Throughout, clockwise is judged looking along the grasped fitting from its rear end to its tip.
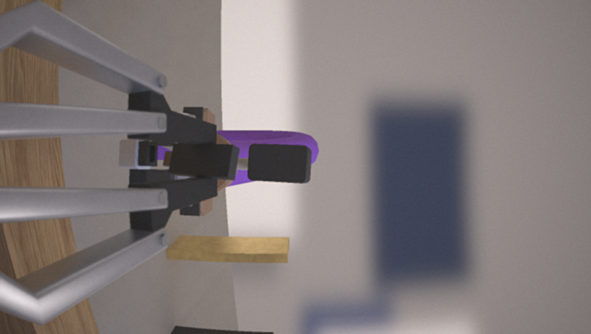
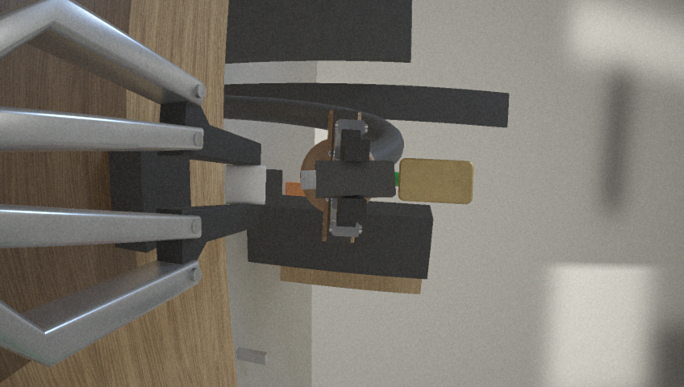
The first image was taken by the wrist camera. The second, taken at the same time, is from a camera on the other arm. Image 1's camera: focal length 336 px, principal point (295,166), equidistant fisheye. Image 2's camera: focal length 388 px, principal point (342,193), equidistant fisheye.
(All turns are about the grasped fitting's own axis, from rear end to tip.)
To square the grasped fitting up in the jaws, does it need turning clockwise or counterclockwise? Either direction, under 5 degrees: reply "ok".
Counterclockwise
